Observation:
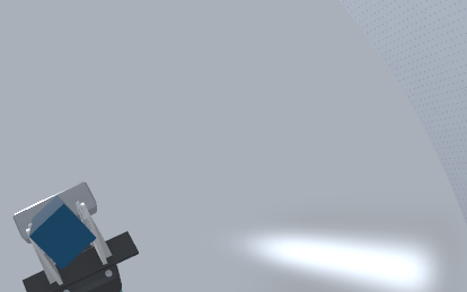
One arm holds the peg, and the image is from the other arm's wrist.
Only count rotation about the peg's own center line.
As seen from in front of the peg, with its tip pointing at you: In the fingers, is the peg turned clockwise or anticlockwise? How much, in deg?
18° anticlockwise

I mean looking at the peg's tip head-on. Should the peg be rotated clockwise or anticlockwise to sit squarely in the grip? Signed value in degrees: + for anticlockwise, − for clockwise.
-18

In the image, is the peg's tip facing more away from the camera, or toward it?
Toward

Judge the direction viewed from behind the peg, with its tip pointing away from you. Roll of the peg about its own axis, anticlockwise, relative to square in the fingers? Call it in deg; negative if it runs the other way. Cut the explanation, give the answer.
-18
